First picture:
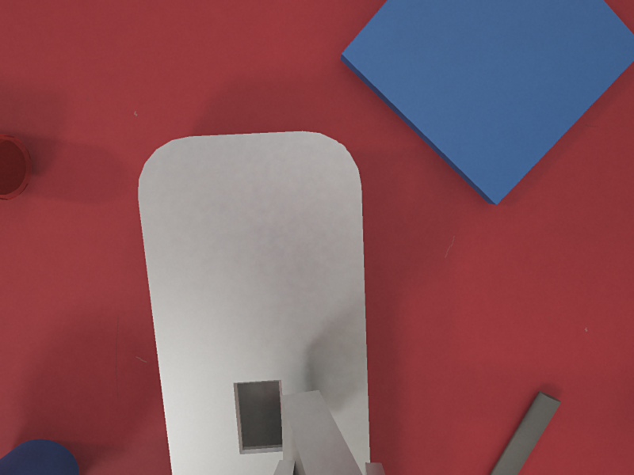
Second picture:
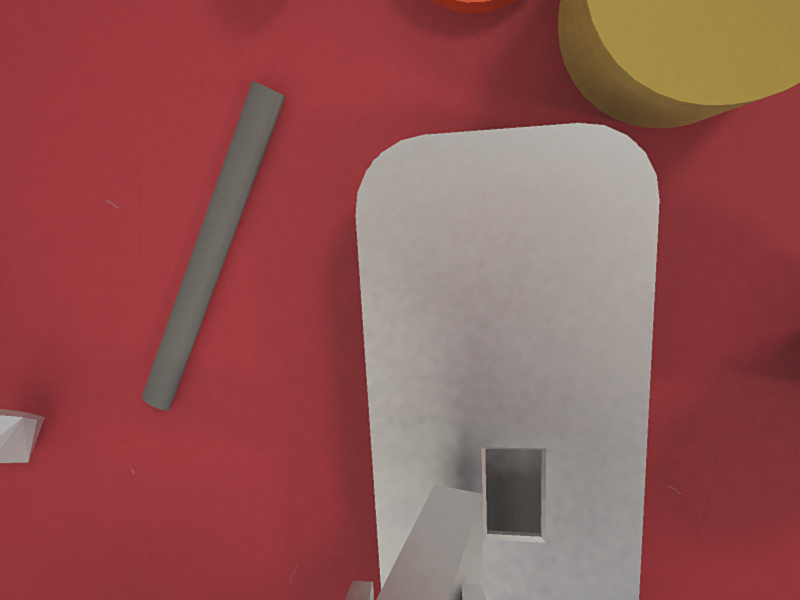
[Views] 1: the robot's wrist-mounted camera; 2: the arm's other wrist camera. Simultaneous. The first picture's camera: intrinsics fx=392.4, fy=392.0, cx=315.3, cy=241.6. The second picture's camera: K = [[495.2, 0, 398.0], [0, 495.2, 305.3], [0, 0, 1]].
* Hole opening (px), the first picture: [260, 417]
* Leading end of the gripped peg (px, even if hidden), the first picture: [300, 424]
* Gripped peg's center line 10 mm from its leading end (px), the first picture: [308, 449]
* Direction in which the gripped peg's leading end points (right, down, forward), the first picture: [-0.24, -0.11, 0.96]
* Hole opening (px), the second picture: [513, 495]
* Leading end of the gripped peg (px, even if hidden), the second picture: [459, 525]
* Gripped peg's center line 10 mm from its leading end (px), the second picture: [446, 562]
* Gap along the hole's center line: 7.5 mm
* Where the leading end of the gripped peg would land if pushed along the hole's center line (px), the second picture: [460, 503]
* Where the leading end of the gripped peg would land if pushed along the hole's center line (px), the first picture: [300, 407]
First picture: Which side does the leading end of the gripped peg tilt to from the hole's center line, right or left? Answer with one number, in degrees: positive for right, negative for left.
-11
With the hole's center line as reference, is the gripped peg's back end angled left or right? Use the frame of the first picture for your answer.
Right
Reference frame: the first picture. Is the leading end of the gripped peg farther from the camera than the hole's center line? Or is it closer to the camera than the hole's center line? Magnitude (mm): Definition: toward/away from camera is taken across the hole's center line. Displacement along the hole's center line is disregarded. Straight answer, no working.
3.9 mm closer
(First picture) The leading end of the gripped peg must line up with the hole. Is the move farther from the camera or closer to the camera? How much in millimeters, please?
3.9 mm farther
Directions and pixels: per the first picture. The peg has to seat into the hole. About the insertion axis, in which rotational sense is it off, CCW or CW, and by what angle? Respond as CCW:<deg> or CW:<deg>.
CW:2
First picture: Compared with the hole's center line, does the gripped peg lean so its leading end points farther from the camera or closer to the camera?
Farther
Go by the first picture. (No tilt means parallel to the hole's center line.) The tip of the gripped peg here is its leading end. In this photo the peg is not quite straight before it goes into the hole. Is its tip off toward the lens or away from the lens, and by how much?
Away from the lens, 4°
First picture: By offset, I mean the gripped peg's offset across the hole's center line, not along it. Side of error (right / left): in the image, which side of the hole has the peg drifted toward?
Right
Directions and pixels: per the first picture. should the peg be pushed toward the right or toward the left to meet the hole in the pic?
toward the left
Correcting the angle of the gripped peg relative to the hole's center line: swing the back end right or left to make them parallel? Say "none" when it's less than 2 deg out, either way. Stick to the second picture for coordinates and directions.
Right
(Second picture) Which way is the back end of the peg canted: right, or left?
It's canted left.
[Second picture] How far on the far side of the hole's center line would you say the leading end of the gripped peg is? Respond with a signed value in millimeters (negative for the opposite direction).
2.2
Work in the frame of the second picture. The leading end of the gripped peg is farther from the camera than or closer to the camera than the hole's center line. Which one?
Farther
